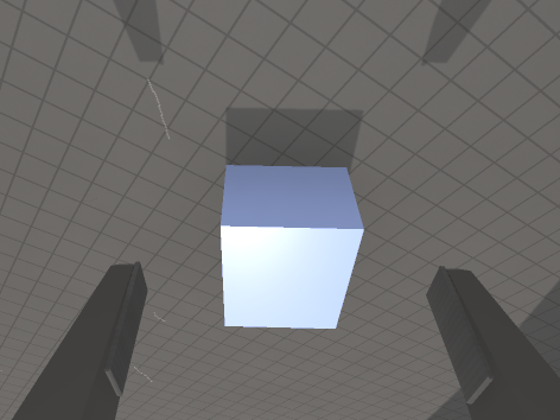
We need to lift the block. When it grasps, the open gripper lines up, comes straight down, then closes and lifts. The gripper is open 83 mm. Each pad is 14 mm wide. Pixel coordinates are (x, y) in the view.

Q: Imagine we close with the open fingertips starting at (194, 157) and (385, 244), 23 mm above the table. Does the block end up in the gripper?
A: No
